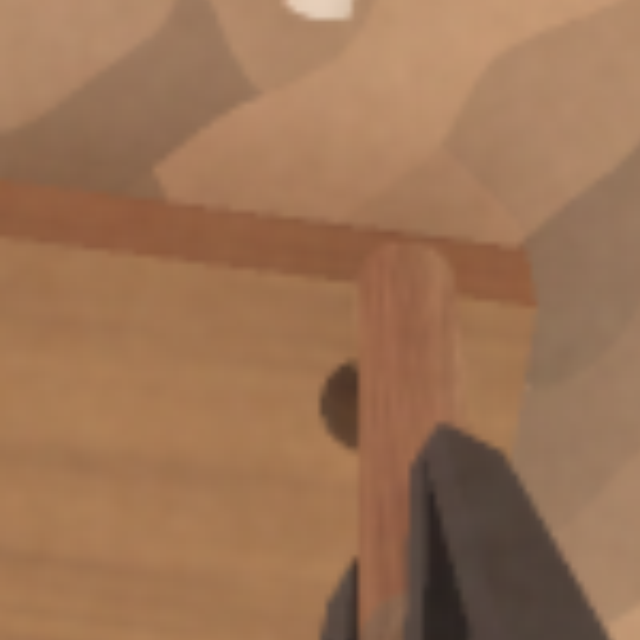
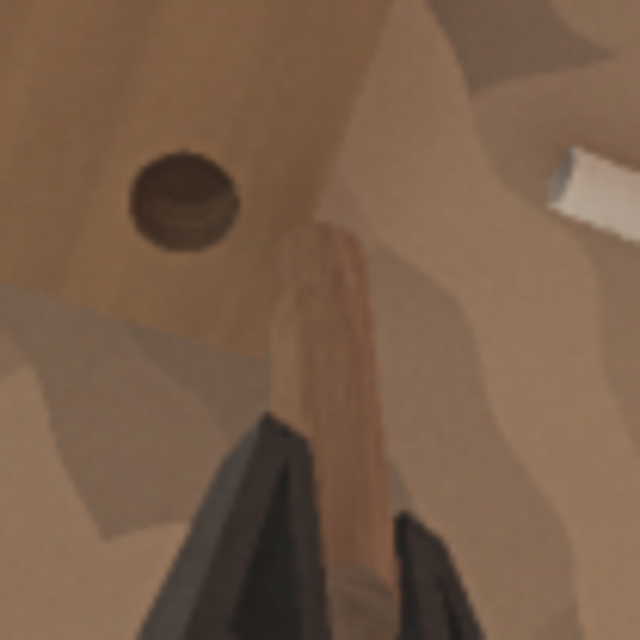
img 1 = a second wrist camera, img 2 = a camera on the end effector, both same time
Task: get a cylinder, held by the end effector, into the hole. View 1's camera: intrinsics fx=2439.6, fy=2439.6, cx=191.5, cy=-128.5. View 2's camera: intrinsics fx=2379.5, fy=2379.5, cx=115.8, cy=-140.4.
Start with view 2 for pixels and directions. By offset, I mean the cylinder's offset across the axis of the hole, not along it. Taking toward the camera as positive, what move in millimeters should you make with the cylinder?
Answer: 4.1 mm

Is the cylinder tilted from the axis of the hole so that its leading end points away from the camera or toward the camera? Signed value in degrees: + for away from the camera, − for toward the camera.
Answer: 0

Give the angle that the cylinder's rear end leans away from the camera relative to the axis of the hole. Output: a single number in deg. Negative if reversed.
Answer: 0
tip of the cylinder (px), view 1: [405, 287]
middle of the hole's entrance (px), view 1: [375, 405]
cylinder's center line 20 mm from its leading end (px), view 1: [412, 419]
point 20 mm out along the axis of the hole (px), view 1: [378, 547]
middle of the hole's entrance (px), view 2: [183, 203]
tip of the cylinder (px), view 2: [319, 265]
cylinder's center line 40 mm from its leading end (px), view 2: [334, 558]
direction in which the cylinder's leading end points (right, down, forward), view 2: [0.06, -0.28, 0.96]
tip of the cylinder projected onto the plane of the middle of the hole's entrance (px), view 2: [318, 254]
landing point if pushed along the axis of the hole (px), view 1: [405, 274]

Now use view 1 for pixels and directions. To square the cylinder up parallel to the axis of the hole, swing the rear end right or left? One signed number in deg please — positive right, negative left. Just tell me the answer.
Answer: 0
